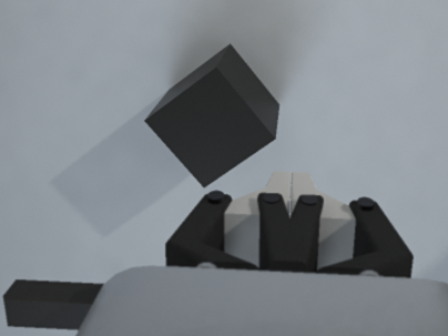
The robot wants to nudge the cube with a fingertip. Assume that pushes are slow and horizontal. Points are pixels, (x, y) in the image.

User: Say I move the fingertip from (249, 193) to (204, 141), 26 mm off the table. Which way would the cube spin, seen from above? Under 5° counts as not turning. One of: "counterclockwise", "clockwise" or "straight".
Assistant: clockwise
